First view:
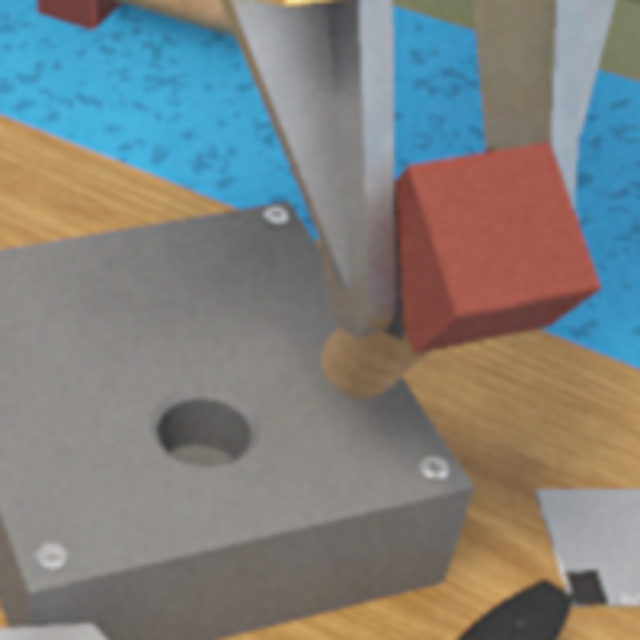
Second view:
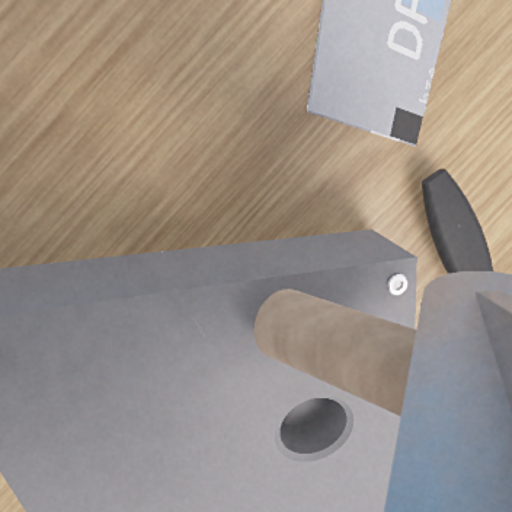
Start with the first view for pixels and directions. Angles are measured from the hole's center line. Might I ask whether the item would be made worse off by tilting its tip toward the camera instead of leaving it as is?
No

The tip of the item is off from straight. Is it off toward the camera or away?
away

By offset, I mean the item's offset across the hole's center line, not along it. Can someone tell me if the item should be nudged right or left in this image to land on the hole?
It should be nudged left.

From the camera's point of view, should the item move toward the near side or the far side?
Toward the near side.

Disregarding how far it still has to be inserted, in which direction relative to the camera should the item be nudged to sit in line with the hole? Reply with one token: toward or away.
toward

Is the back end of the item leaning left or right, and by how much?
Right, 14°

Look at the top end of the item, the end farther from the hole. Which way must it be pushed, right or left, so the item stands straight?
Left
